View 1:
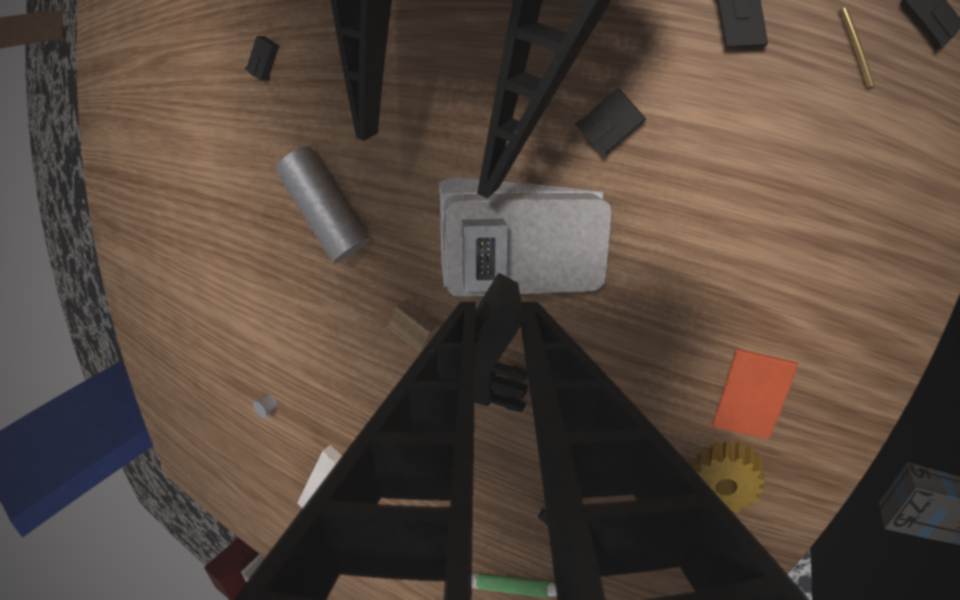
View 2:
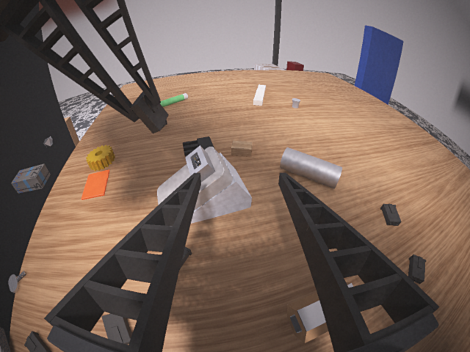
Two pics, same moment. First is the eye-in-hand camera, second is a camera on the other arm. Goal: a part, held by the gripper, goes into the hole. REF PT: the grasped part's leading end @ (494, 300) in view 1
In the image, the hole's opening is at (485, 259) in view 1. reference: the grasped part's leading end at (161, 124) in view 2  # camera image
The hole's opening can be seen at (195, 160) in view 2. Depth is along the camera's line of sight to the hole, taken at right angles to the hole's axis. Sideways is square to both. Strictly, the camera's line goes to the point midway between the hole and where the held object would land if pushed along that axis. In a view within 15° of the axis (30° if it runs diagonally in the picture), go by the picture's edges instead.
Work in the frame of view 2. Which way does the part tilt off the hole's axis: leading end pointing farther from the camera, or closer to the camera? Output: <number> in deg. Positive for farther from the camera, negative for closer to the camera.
2
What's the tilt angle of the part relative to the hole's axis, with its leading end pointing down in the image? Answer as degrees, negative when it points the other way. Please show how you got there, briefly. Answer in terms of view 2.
Leading end at (161, 124)
20 mm back along its center line: (143, 103)
If it were straight, that would be at (141, 105)
The difference has a component of 3.2 px up in the image
At about 1.52 px/mm, that's 3.2 / 1.52 = 2.1 mm
Its back end leans asin(2.1 / 20) = 6° that way, so its leading end points down in the image
Answer: 6
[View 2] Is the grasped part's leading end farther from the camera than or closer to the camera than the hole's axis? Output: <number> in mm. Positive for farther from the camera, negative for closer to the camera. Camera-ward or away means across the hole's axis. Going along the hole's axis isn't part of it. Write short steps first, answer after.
View 2: leading end at (161, 124), hole at (195, 160)
View 1: leading end at (494, 300), hole at (485, 259)
Let g be the gap along the axis, d the offset away from view 2's camera, and s the offset downward in view 2
s ≈ -2.1 mm
In view 2 it looks 35.7 mm out along the axis: 0.83 g + 0.55 d = 35.7
In view 1 it looks 13.1 mm out along the axis: 0.35 g + 0.94 d + 0.05 s = 13.1
Solving: g = 44.7 mm, d = -2.6 mm
Answer: -2.6
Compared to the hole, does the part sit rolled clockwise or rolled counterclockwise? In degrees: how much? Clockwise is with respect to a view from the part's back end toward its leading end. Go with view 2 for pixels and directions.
Clockwise, 30 degrees
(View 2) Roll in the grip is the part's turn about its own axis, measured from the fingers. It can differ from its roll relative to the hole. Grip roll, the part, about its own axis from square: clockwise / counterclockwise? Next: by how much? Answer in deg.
Clockwise, 30 degrees
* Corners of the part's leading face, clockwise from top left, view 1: (498, 271), (519, 282), (490, 327), (470, 317)
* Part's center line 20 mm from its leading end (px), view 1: (496, 329)
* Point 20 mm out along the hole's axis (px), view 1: (492, 277)
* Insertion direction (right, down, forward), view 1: [-0.11, -0.40, 0.91]
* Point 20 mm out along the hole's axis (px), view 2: (179, 145)
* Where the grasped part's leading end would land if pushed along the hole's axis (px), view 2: (198, 159)
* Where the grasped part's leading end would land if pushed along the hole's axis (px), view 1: (478, 255)
